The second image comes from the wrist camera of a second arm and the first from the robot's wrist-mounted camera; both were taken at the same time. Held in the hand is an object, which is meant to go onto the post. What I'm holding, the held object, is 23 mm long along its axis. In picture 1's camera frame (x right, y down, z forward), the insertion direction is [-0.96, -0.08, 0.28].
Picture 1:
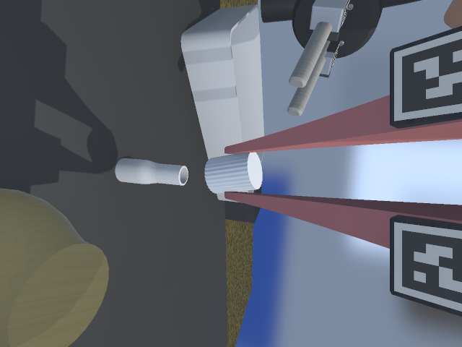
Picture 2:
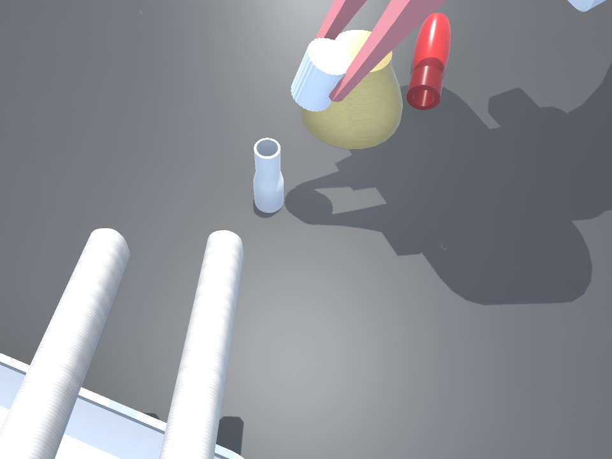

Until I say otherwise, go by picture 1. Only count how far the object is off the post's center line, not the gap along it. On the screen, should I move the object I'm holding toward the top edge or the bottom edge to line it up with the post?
bottom
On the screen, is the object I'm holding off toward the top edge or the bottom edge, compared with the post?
top
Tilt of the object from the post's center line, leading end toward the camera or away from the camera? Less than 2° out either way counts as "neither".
Away
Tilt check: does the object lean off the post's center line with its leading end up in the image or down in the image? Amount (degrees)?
Down, 11°
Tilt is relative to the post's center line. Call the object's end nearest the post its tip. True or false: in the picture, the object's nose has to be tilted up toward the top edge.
True
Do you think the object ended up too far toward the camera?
Yes
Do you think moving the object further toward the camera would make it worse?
Yes
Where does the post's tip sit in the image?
(183, 175)
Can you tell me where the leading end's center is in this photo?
(214, 175)
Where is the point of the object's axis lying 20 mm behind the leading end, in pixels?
(249, 170)
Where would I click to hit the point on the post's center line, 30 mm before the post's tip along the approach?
(228, 179)
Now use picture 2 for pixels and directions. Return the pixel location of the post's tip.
(267, 147)
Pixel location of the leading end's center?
(311, 94)
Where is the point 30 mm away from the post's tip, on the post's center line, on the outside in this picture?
(265, 102)
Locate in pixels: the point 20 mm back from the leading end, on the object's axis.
(327, 62)
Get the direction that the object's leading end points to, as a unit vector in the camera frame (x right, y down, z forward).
[-0.31, 0.39, 0.86]
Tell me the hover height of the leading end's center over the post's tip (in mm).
28.6 mm
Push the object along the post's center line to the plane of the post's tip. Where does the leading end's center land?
(307, 137)
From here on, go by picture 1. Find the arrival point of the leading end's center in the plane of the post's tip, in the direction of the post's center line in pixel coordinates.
(166, 171)
